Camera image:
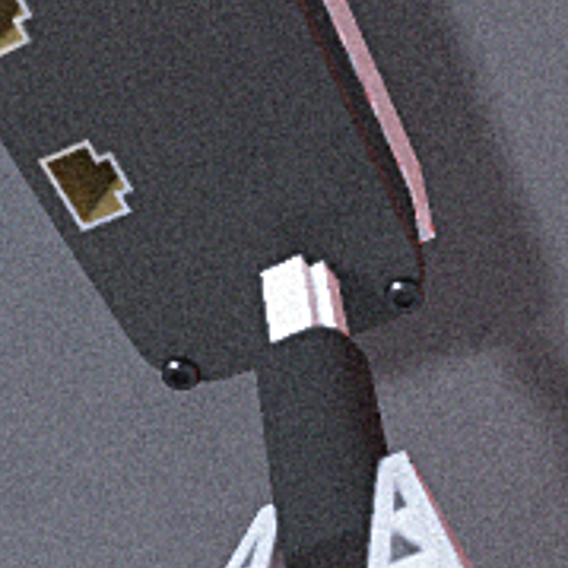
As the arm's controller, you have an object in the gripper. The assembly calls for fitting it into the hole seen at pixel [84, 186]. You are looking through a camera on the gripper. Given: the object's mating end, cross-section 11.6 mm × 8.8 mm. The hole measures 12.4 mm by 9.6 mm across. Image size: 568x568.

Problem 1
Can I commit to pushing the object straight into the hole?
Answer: No. Swing the object's back end 9° left and 13° closer to the camera, pivoting on its tip. Turn it 6° clockwise, as seen from its back end. Shift the object 35.5 mm left and 7.5 mm closer to the camera. Then push it straight in.
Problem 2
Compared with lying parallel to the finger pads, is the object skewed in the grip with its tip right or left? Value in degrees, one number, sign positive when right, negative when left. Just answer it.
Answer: 1
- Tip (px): [298, 283]
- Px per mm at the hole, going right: 6.3
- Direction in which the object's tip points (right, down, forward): [-0.15, -0.66, 0.74]
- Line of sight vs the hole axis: 32°
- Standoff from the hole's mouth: 6.3 mm
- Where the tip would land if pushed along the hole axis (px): [298, 260]
